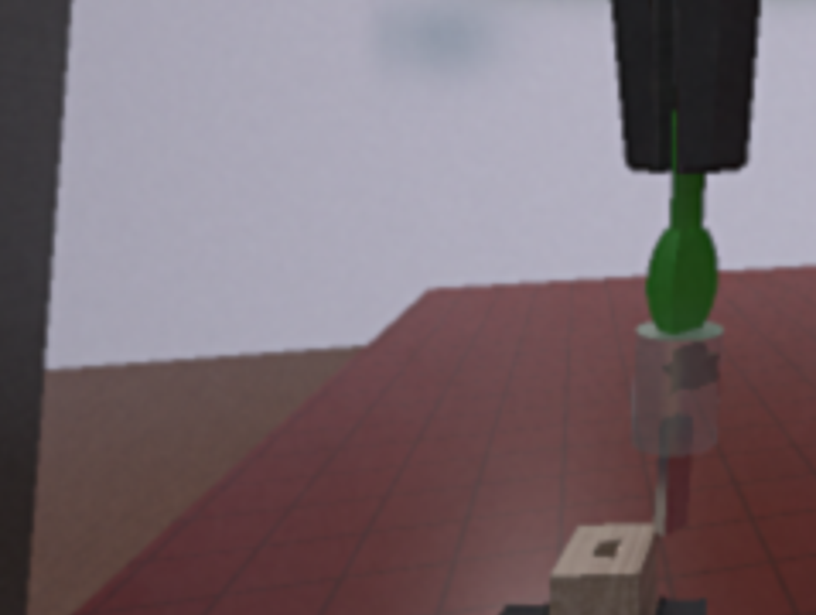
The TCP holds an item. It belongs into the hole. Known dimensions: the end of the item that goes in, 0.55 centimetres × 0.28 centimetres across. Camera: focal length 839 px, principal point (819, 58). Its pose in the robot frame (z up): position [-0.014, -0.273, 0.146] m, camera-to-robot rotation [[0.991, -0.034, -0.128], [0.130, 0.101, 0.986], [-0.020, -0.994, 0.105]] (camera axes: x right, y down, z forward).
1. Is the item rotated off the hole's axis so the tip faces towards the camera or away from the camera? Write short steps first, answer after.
If it were straight, the item would be seen about 67° from end-on
It's seen about 65° from end-on
Its rear end leans 67 - 65 = 2° towards the camera, so its tip points away from the camera
Answer: Away

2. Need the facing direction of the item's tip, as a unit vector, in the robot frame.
[-0.07, 0.02, -1.00]

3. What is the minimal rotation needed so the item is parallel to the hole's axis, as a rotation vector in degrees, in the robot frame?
[-1, -4, 0]
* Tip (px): (669, 528)
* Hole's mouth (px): (607, 548)
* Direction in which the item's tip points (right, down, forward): [-0.05, 1.00, -0.08]
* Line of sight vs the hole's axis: 66°
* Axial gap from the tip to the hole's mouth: 3.1 mm
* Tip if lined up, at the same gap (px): (607, 527)
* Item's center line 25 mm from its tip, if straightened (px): (668, 363)
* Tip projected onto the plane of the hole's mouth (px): (669, 548)
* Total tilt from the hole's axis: 4°
